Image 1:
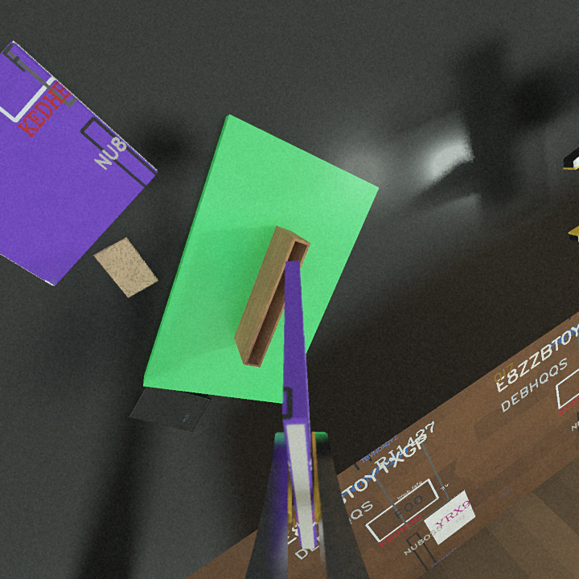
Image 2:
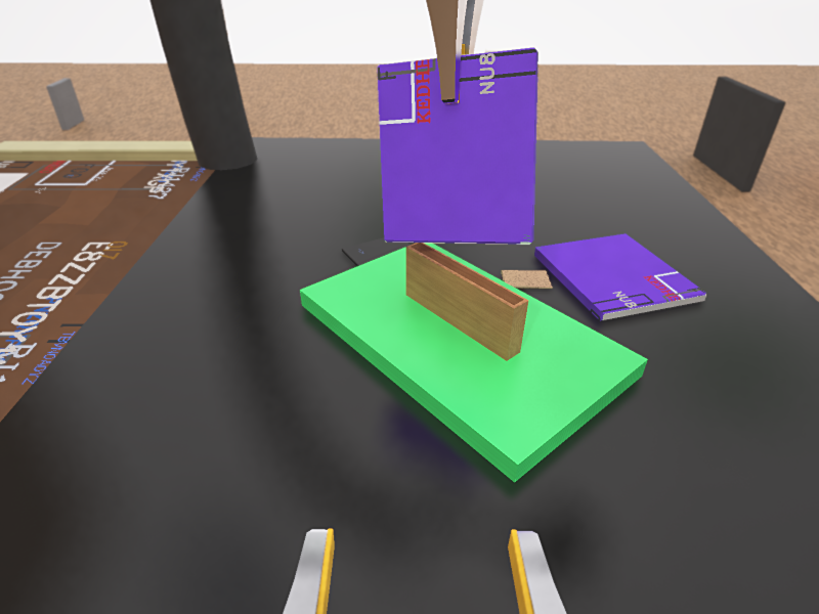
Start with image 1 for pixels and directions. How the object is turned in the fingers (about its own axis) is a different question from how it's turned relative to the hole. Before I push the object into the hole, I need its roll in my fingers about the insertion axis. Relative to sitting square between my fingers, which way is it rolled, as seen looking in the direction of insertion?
Counterclockwise
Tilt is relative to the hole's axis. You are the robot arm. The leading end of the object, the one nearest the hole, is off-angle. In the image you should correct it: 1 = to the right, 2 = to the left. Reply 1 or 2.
2
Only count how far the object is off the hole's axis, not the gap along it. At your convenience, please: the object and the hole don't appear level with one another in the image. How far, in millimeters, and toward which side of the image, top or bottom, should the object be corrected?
Toward the top, 2.4 mm
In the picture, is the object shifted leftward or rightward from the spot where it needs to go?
It's shifted rightward.
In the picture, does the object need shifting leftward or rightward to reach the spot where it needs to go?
It needs shifting leftward.
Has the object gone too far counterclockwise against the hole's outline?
Yes
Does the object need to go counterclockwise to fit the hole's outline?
No
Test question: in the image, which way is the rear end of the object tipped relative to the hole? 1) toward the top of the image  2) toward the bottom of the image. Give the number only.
2
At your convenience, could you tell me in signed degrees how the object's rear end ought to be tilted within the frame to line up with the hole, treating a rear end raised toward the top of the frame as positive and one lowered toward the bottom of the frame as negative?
+11°
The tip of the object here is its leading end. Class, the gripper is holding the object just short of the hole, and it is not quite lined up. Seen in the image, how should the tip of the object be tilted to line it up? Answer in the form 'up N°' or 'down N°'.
down 11°
